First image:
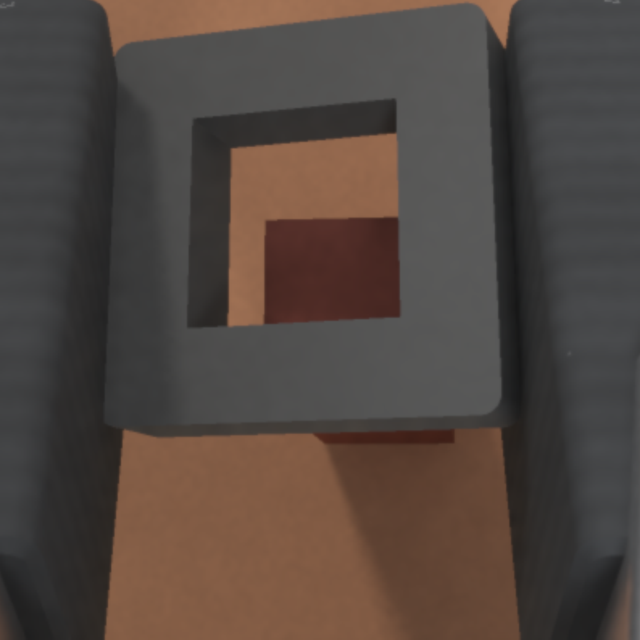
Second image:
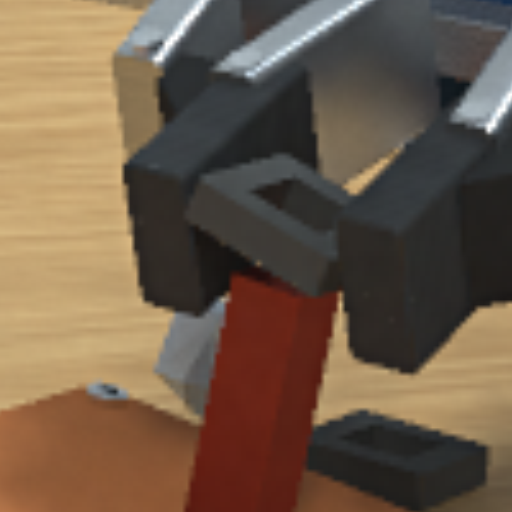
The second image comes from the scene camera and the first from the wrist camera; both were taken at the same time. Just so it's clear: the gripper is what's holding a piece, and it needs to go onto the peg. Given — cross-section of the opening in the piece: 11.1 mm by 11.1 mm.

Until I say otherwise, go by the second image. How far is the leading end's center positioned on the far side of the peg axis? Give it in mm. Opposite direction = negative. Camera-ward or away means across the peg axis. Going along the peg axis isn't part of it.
-3
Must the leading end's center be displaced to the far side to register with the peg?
yes
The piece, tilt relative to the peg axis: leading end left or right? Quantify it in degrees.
left, 10°
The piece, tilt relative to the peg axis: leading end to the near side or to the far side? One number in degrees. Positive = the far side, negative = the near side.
+6
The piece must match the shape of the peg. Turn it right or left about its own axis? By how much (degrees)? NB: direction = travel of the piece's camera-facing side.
0°
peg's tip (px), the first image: [351, 304]
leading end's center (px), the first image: [325, 238]
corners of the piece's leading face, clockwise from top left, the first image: [156, 77], [506, 39], [525, 427], [143, 438]
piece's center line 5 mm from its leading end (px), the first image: [296, 217]
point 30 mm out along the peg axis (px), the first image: [283, 169]
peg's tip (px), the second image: [287, 279]
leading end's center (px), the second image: [290, 245]
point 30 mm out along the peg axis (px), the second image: [334, 54]
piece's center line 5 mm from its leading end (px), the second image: [304, 211]
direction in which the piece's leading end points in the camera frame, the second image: [-0.25, 0.87, 0.41]
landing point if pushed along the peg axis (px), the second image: [282, 285]
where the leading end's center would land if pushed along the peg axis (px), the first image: [335, 258]
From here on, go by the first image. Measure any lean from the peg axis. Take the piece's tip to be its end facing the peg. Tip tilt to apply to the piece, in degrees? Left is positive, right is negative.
+11°
